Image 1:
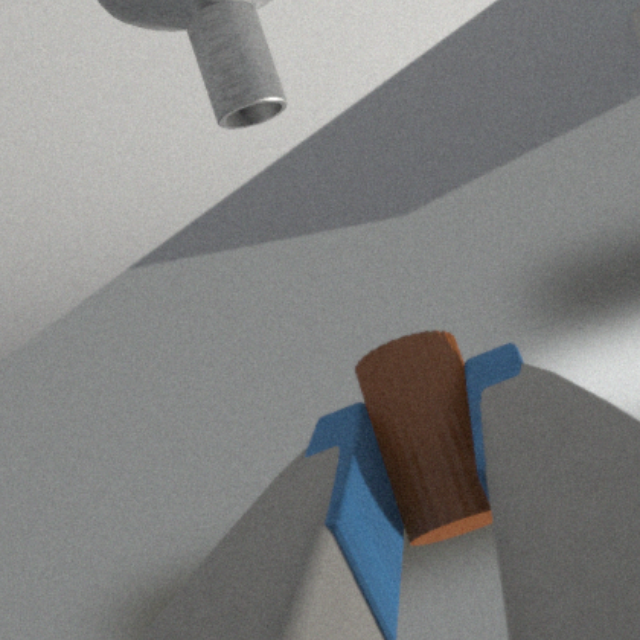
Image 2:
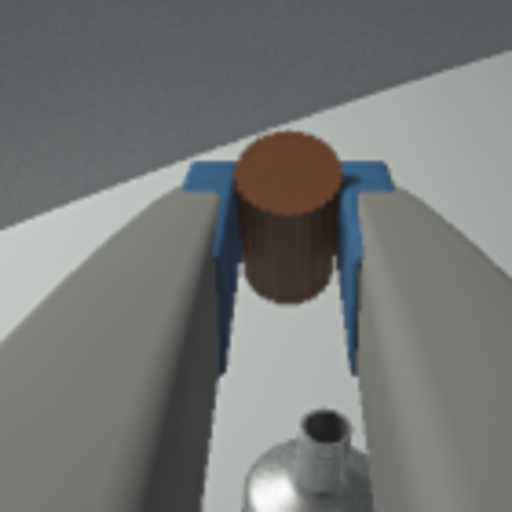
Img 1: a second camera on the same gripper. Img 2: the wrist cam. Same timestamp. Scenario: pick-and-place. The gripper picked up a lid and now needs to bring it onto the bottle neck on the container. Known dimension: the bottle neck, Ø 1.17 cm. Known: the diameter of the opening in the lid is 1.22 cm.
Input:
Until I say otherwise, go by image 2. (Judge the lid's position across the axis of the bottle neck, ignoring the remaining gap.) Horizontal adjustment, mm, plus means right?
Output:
10.9 mm
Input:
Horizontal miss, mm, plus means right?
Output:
-10.9 mm
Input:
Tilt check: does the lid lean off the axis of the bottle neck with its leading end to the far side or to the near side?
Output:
far side
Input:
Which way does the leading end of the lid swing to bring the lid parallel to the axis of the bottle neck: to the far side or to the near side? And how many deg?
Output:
21° to the near side
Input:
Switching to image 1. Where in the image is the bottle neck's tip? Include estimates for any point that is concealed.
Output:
[253, 114]
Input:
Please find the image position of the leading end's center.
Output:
[405, 355]
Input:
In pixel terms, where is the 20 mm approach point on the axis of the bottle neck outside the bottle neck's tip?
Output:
[292, 232]
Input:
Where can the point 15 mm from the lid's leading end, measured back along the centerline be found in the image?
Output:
[435, 442]
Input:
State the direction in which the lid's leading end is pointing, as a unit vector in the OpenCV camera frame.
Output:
[-0.30, -0.88, 0.36]
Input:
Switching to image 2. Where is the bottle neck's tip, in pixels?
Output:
[326, 427]
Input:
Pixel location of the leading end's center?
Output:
[288, 265]
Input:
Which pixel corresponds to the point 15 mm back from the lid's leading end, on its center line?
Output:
[288, 219]
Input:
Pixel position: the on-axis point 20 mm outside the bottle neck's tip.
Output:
[335, 363]
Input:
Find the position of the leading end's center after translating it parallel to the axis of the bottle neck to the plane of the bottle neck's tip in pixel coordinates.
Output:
[276, 424]
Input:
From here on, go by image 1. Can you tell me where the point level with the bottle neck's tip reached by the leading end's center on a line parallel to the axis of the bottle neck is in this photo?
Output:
[316, 90]
